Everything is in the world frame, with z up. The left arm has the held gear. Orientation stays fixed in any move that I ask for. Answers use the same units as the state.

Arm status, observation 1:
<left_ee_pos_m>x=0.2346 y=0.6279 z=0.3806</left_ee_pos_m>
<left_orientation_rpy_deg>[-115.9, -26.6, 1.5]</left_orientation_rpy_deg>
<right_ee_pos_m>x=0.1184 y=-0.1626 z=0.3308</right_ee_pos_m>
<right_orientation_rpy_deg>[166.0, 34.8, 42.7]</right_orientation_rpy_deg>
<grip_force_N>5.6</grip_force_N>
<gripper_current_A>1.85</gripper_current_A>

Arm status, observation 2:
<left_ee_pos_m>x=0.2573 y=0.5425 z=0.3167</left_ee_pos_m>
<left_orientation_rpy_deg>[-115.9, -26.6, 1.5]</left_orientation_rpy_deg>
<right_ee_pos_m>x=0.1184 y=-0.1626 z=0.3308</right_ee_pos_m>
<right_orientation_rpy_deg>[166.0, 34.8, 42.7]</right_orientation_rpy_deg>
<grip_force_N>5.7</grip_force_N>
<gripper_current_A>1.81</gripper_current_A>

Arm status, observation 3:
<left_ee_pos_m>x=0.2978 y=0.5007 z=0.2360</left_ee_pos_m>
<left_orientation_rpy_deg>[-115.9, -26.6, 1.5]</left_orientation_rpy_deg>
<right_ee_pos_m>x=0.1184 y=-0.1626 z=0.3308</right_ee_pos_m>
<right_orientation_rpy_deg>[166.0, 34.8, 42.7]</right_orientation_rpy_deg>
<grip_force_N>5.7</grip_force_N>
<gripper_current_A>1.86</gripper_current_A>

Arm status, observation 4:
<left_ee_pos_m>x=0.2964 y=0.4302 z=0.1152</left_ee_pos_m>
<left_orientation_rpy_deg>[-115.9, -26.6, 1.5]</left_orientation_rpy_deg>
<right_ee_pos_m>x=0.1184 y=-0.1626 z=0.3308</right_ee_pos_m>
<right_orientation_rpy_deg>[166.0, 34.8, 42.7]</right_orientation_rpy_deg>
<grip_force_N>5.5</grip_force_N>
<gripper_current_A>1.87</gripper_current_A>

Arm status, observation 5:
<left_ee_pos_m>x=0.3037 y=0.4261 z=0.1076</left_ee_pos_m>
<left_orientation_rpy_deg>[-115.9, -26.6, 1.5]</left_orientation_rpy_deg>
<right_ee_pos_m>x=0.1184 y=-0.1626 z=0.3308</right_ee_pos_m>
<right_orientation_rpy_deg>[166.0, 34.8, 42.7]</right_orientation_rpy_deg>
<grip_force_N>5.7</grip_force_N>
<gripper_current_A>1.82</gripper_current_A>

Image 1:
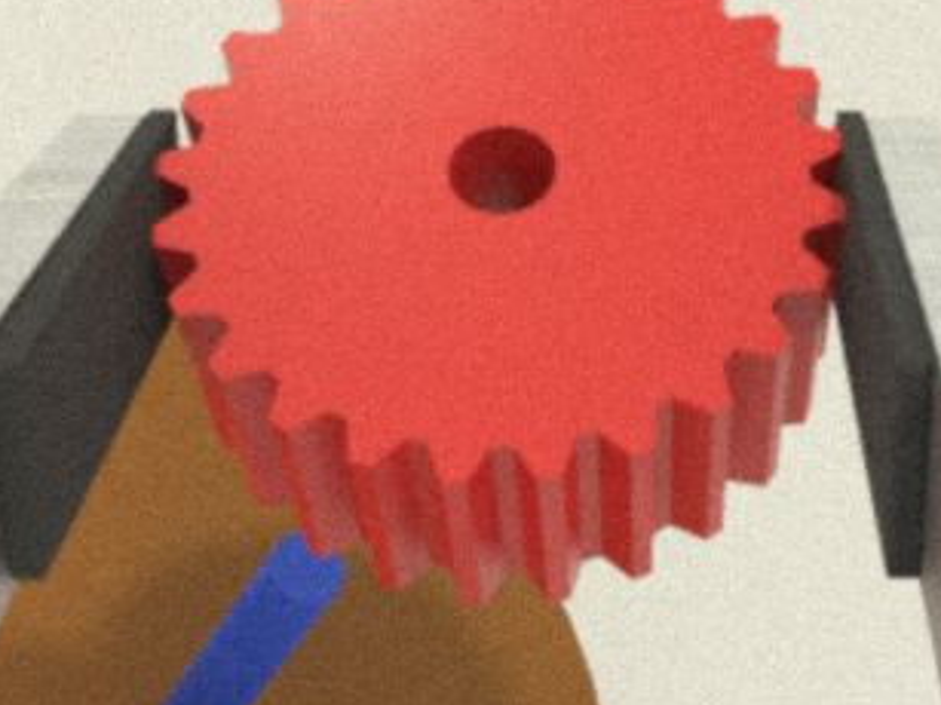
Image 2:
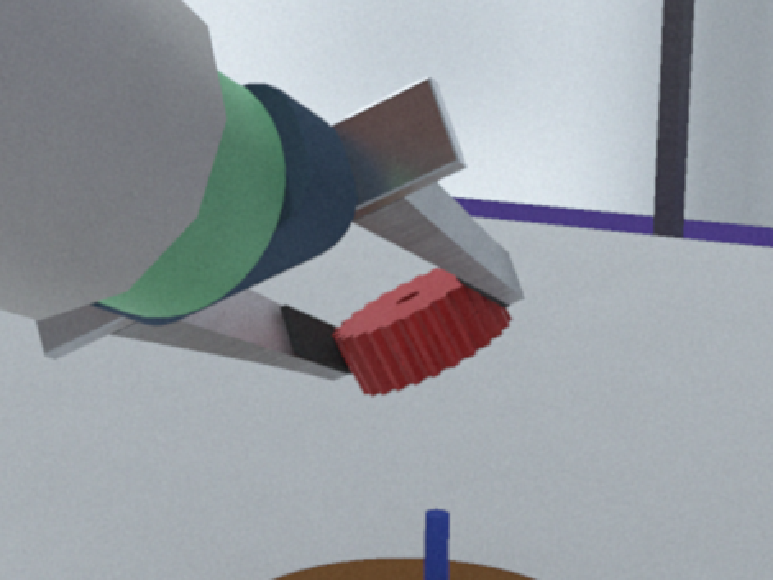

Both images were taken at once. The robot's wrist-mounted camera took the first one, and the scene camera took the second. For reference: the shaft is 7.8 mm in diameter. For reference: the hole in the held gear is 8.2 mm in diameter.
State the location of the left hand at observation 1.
x=0.2346 y=0.6279 z=0.3806
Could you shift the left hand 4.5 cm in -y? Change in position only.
x=0.0000 y=-0.0450 z=0.0000
